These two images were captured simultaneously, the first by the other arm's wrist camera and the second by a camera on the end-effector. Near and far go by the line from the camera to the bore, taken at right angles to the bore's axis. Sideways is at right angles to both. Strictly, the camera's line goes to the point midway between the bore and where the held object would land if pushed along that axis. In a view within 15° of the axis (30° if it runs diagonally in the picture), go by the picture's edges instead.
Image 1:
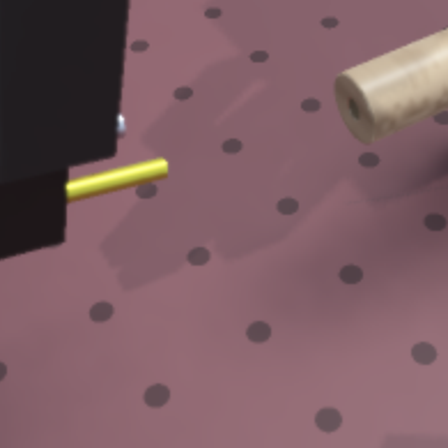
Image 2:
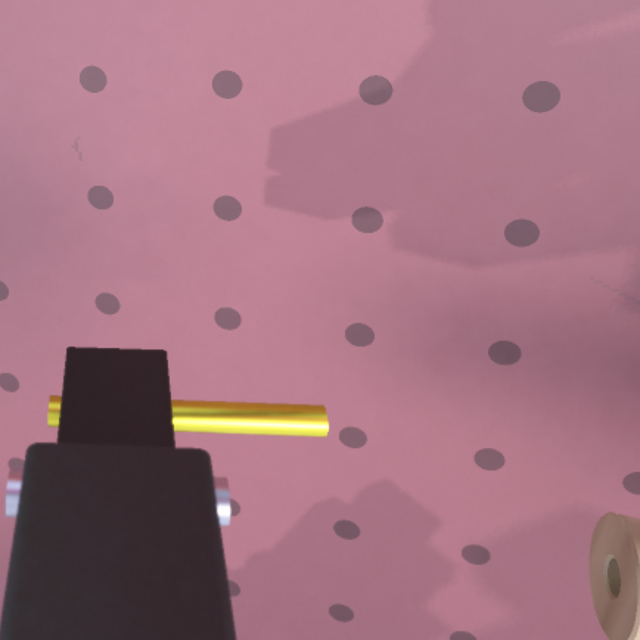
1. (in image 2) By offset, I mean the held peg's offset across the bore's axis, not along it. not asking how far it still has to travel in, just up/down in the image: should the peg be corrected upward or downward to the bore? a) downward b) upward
a
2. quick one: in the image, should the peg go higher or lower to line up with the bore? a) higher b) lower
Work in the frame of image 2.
b
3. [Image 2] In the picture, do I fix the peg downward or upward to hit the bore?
Fix it downward in the picture.
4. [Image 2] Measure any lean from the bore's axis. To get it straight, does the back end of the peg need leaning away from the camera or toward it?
Away from the camera
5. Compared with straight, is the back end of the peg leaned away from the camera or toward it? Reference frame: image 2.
Toward the camera
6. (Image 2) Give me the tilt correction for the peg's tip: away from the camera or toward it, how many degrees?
Toward the camera, 9°
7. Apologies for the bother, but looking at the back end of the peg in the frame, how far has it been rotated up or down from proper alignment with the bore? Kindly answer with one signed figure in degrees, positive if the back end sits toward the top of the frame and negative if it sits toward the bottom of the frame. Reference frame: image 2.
-11°
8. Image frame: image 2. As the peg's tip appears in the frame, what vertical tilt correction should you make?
Tip tilted down
